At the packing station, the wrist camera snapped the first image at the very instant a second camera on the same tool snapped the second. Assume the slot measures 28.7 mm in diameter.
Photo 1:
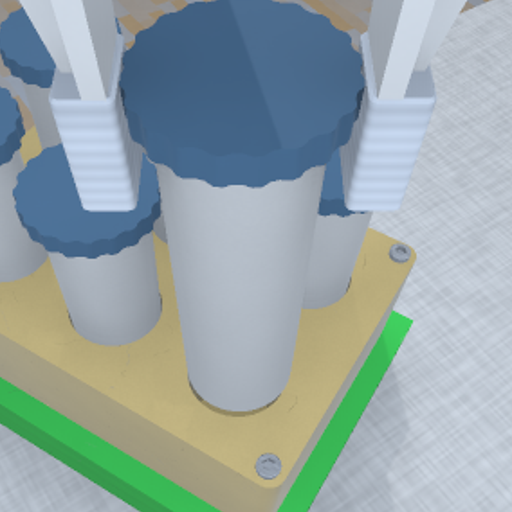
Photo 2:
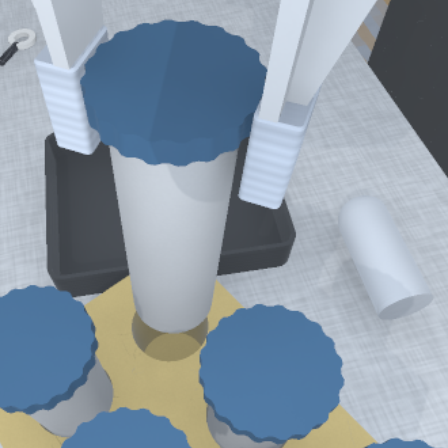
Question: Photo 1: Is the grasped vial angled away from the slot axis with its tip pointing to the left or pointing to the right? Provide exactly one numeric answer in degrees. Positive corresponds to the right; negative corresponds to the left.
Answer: +2
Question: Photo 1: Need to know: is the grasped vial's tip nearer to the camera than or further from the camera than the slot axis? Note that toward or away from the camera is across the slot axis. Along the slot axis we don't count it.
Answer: Nearer
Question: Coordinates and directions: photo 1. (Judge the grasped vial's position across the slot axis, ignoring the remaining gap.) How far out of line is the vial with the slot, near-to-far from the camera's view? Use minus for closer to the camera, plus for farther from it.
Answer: -5.0 mm
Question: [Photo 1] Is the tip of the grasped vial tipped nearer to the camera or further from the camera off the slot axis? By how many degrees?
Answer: 1 degree further
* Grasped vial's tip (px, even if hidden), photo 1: (239, 366)
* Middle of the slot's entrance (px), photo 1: (236, 371)
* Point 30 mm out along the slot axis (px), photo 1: (242, 312)
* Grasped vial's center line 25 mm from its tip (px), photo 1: (239, 314)
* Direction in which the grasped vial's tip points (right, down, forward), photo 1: [0.02, 0.45, 0.89]
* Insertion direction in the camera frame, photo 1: [-0.03, 0.47, 0.88]
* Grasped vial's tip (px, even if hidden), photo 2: (172, 298)
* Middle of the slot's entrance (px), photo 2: (169, 325)
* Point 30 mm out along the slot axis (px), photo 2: (165, 284)
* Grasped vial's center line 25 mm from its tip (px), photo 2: (173, 259)
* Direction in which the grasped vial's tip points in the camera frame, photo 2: [0.02, 0.45, 0.89]
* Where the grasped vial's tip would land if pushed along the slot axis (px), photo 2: (174, 314)
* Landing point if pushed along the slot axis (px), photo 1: (237, 387)
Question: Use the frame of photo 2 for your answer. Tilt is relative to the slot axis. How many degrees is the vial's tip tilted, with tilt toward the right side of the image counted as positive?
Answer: -3°
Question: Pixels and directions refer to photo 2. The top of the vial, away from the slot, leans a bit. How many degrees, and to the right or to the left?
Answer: 3° to the right
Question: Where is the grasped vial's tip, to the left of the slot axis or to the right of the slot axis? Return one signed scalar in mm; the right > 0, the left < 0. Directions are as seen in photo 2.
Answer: +2.1
